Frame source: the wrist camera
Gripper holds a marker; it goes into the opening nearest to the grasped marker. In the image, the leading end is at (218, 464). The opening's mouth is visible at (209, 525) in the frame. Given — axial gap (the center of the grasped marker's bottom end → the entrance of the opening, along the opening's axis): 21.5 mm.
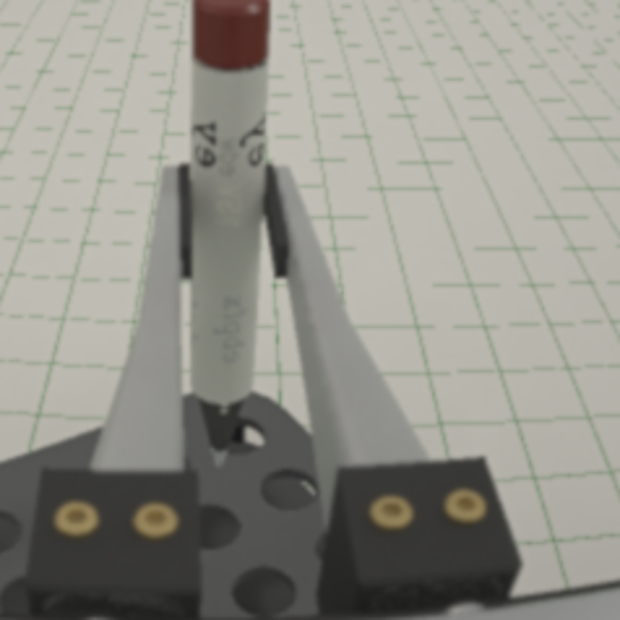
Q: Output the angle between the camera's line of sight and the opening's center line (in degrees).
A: 40°
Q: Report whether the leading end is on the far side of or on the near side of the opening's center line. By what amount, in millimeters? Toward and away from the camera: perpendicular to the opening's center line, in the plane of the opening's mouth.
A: Far side, 1 mm
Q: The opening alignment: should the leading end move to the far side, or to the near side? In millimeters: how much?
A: Near side, 1 mm
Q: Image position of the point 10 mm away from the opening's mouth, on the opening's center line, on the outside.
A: (210, 499)
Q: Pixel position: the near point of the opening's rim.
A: (208, 548)
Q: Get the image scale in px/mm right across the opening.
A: 4.0
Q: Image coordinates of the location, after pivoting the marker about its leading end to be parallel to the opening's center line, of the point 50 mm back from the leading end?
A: (225, 296)
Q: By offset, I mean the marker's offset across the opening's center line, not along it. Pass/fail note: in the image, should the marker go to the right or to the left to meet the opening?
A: To the left
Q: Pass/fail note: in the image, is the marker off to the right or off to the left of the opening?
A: Off to the right
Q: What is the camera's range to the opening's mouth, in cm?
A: 24.1 cm
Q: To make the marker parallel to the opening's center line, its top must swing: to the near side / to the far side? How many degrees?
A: Far side, 1°
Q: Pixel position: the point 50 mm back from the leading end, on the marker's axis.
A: (224, 298)
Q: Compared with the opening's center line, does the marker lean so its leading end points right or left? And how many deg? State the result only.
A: 0°
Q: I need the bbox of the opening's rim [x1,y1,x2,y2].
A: [179, 503, 239, 548]
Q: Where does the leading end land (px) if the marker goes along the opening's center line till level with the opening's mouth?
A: (216, 522)
